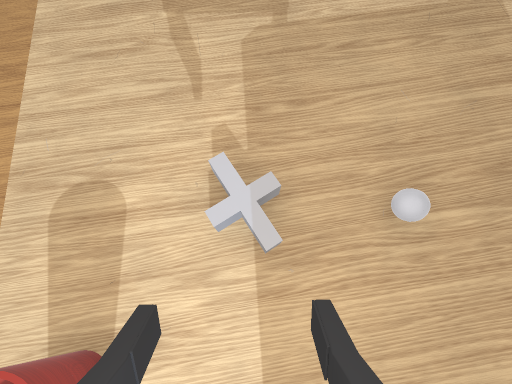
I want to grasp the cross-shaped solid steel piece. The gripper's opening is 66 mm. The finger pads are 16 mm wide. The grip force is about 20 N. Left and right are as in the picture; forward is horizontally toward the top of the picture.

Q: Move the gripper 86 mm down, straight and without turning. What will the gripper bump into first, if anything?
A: Nothing
